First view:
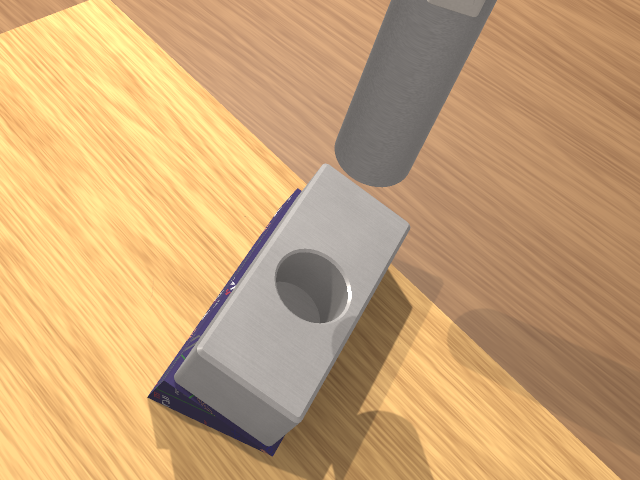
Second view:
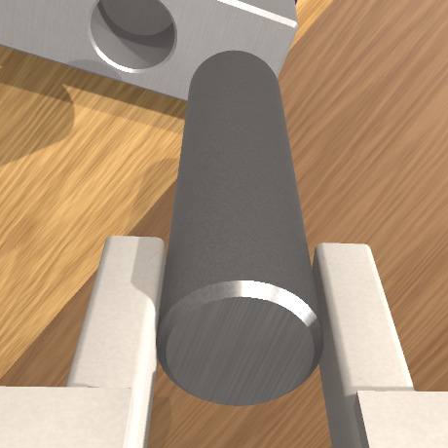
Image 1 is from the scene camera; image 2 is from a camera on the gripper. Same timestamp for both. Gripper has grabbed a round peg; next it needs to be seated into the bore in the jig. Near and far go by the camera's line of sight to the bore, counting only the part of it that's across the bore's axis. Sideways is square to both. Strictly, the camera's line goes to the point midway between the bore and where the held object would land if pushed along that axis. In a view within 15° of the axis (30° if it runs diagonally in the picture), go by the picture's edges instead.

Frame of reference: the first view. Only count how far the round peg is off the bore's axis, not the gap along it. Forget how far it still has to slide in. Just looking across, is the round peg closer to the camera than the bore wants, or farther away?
farther away
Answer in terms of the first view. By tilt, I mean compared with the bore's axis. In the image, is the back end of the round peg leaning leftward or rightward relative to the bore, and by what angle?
Leftward, 10°
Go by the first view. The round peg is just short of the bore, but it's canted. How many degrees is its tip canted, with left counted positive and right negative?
-10°
